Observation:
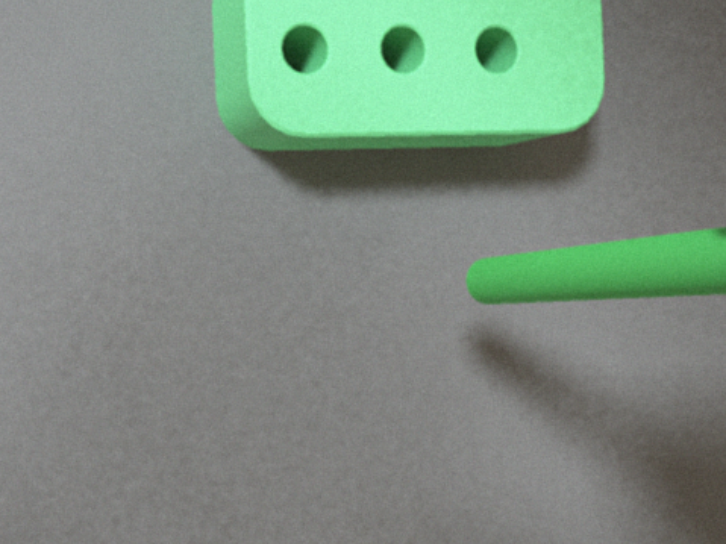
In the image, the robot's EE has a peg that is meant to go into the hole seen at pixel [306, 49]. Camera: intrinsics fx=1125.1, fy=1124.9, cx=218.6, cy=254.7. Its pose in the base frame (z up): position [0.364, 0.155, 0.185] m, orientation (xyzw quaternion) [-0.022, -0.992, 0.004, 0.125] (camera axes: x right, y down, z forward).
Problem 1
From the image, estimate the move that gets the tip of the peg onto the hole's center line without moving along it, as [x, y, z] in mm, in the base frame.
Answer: [23.6, -36.9, 0.0]

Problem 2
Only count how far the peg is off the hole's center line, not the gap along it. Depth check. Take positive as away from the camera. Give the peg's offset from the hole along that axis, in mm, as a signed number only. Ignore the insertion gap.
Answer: +16

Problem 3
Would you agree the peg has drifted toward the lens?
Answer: No

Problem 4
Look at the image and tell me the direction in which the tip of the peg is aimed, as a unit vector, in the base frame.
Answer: [0.00, 0.05, -1.00]

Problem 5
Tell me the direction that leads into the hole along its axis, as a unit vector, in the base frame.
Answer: [0.00, 0.00, -1.00]

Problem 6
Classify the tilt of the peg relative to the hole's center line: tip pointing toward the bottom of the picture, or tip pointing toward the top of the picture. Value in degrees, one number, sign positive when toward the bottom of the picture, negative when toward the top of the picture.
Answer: 3

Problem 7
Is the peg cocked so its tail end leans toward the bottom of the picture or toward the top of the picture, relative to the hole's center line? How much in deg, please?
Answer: up, 3°

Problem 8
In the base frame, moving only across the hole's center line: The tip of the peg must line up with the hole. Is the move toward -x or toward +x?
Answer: +x

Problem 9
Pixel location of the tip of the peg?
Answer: (486, 281)

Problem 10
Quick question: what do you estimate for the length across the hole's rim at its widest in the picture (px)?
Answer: 49 px

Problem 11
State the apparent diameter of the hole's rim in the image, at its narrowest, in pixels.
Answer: 46 px

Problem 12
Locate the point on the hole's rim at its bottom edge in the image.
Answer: (311, 73)

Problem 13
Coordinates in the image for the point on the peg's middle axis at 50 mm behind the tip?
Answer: (705, 262)

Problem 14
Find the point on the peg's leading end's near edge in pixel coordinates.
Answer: (465, 286)

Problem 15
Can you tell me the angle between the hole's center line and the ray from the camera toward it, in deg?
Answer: 22°

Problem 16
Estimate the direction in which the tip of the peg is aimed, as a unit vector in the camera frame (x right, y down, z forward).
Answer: [-0.24, 0.06, 0.97]

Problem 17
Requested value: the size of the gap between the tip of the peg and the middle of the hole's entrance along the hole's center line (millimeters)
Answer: 10 mm

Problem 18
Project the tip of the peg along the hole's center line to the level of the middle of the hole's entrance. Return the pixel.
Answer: (456, 280)

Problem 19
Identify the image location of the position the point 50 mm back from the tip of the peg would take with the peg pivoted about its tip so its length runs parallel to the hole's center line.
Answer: (708, 285)
